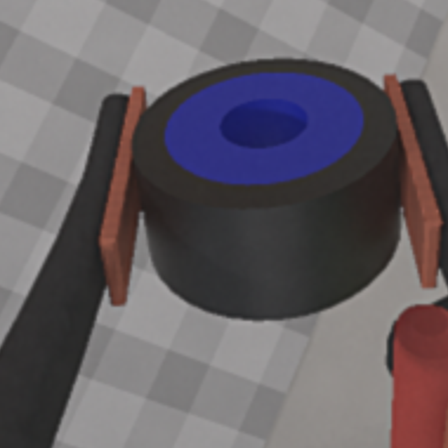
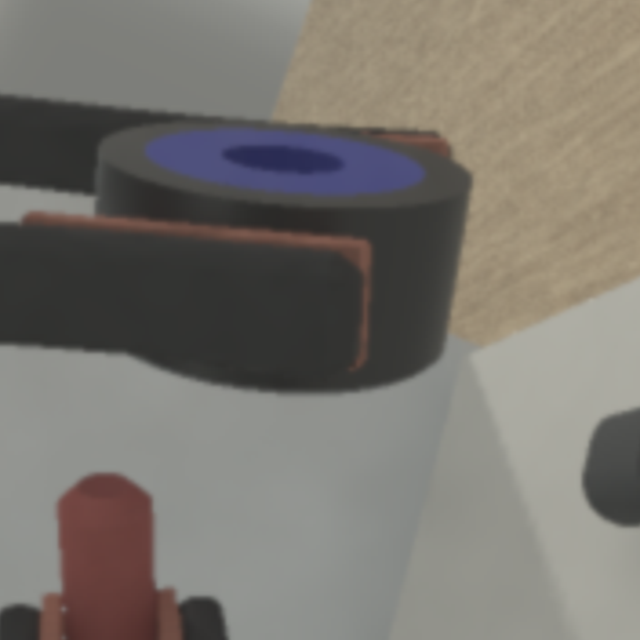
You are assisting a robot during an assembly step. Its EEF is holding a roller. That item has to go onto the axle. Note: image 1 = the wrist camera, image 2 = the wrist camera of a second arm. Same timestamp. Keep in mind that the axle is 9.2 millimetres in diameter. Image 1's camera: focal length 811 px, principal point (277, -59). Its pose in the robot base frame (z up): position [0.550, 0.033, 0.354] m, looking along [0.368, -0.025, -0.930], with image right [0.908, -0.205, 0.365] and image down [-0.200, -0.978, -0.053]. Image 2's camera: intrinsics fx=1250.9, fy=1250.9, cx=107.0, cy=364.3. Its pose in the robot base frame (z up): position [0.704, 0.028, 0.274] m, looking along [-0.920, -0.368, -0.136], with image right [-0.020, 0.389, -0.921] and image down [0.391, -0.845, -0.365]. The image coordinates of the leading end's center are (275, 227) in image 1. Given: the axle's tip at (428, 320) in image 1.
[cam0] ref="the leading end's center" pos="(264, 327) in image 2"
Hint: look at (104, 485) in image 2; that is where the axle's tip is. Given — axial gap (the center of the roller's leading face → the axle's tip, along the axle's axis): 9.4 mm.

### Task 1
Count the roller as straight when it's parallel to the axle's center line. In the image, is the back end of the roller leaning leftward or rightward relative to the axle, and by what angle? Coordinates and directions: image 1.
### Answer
Leftward, 3°

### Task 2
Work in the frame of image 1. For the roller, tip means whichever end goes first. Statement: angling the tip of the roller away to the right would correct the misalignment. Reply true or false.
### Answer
false

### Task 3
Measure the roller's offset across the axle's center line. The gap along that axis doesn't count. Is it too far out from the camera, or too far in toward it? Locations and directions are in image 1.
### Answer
Too far out from the camera, 6.6 mm.

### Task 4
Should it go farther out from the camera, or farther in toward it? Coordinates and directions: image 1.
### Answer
Farther in toward the camera, 6.6 mm.

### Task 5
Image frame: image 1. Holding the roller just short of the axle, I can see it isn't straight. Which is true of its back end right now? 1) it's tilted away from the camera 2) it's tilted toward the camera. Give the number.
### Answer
1

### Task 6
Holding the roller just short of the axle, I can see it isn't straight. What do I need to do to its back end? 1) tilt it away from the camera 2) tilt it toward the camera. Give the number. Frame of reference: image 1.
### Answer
2
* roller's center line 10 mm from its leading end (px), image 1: (268, 168)
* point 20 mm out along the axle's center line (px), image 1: (436, 208)
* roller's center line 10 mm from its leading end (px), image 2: (275, 233)
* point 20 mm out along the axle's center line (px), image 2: (95, 284)
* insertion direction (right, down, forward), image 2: [0.04, 0.92, 0.39]
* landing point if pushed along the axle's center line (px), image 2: (263, 410)
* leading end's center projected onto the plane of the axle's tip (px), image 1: (277, 275)

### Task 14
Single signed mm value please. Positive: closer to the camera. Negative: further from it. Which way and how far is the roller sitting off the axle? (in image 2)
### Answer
-16.1

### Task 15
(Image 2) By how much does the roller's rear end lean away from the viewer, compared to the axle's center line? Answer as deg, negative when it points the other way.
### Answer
1
